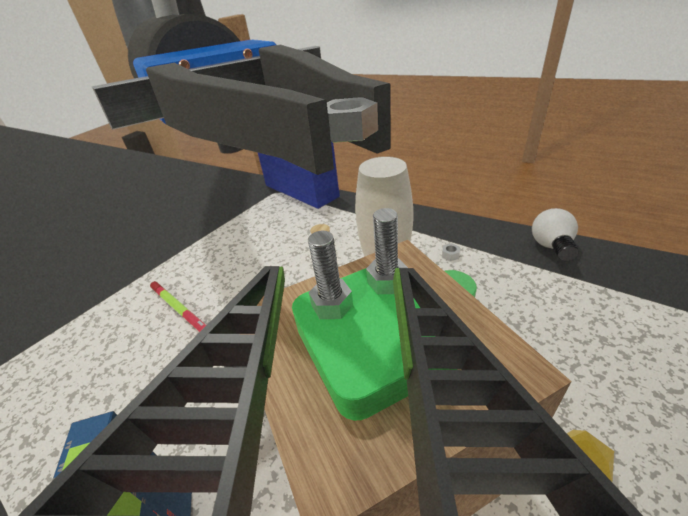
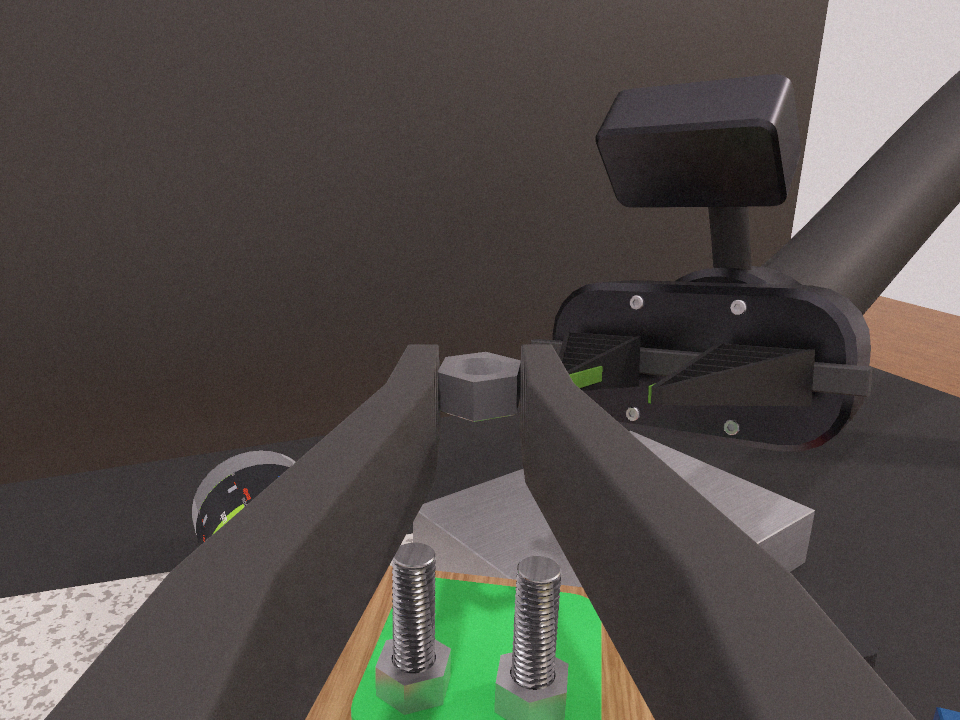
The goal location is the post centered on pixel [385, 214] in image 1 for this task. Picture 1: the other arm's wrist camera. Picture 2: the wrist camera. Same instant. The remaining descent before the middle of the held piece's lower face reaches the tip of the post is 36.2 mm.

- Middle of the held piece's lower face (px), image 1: (348, 133)
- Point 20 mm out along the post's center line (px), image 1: (383, 166)
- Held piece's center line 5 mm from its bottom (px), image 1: (347, 116)
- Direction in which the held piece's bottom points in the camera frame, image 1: [0.09, 0.80, 0.60]
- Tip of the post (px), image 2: (413, 553)
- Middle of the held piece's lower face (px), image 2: (480, 404)
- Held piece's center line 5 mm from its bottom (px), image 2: (480, 382)
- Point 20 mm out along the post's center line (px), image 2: (413, 473)
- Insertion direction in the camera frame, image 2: [-0.03, 0.95, 0.32]
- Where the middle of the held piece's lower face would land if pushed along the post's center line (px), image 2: (475, 554)
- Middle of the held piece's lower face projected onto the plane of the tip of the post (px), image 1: (357, 227)
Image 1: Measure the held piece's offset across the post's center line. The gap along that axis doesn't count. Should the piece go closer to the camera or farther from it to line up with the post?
Farther
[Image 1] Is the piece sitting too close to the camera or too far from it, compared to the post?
Too close
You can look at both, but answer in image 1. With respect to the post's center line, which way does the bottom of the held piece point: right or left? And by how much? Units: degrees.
Left, 0.7°
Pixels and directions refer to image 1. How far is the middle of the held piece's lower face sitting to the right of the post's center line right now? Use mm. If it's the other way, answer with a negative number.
-11.0
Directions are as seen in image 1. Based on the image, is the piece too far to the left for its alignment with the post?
Yes
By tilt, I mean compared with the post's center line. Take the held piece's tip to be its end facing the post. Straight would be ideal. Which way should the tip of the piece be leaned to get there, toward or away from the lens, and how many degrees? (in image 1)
Away from the lens, 1.7°
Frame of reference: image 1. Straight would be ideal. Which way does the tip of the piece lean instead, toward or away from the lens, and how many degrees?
Toward the lens, 1.7°
